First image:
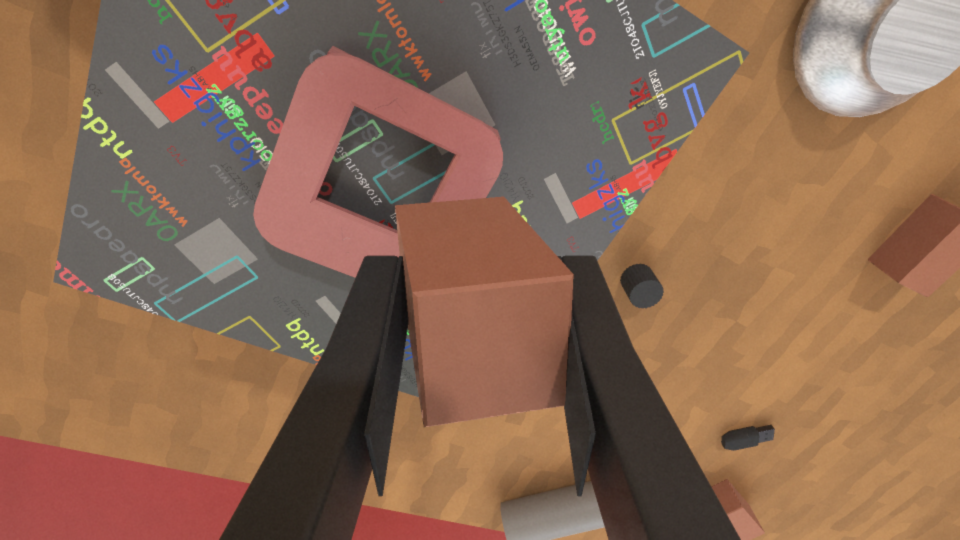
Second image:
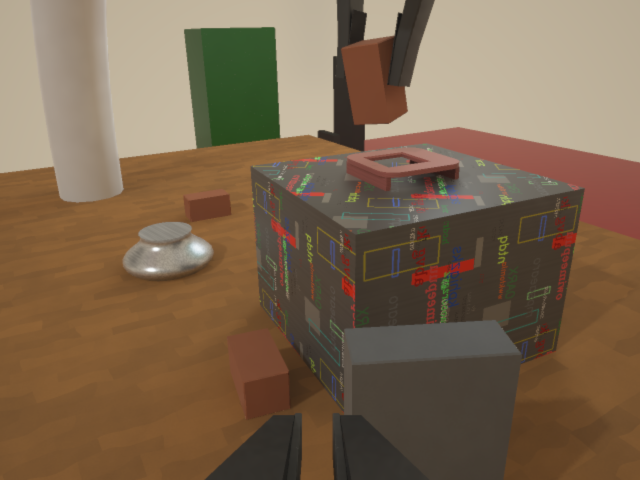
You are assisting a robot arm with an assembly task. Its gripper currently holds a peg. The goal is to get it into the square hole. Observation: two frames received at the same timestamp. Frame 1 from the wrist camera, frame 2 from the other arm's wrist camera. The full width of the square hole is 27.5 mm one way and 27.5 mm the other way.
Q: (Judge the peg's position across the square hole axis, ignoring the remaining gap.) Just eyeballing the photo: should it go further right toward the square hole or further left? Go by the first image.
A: It should go further left.

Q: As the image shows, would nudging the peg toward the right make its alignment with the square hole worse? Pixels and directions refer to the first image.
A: Yes

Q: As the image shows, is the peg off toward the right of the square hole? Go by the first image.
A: Yes

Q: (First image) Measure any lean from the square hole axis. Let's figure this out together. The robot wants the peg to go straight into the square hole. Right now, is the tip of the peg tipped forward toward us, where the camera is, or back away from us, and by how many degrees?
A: Back away from us, 9 degrees.

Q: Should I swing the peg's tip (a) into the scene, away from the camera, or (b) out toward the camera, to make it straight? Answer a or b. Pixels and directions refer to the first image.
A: b

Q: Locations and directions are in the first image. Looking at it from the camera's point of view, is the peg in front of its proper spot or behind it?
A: behind

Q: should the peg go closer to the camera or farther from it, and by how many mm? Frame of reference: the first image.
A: closer to the camera, 8.2 mm

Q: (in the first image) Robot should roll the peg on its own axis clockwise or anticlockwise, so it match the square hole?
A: clockwise

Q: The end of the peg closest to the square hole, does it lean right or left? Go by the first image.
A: It leans left.

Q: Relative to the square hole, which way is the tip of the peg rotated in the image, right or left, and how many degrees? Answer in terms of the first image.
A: Left, 6 degrees
